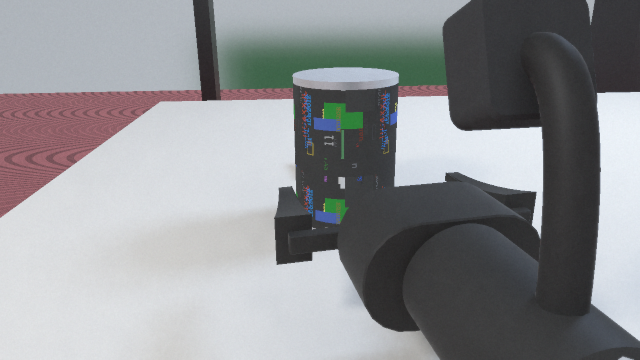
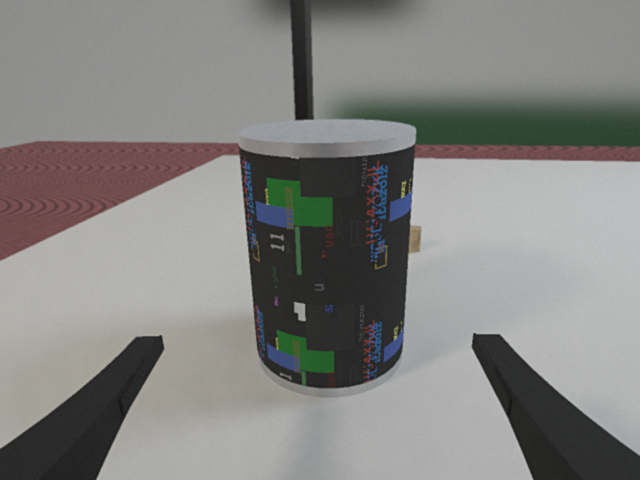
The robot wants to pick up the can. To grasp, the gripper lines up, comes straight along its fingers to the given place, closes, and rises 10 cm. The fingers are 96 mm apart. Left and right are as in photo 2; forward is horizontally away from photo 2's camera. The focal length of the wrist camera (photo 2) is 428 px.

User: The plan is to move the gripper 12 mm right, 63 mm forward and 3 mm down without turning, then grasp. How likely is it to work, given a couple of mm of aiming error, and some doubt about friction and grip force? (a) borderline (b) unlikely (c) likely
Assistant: c

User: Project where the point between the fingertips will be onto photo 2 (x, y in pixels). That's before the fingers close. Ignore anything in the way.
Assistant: (343, 264)

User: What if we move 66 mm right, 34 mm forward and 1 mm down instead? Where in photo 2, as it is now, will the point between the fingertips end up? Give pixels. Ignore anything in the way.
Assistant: (489, 286)

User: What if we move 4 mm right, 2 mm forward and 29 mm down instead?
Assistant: (331, 409)
